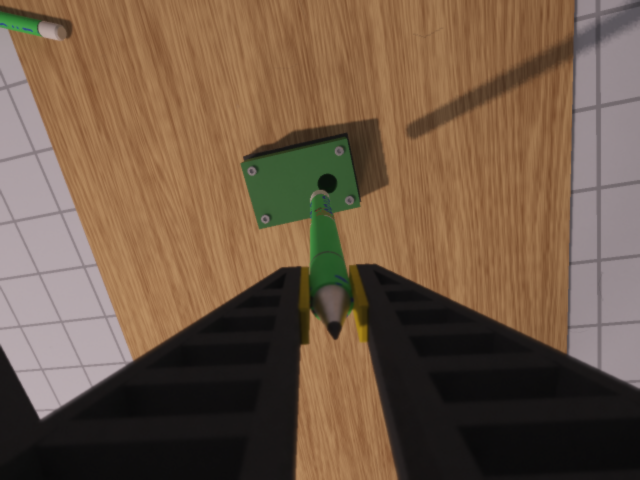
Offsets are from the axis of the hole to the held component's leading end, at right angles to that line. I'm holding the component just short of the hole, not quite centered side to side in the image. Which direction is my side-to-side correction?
Rightward.
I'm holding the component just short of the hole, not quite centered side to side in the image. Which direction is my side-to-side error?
Leftward.
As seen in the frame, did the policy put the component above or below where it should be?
Below
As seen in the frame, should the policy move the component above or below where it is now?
Above
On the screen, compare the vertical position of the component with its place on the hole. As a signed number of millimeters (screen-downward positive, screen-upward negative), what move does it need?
-1.7 mm
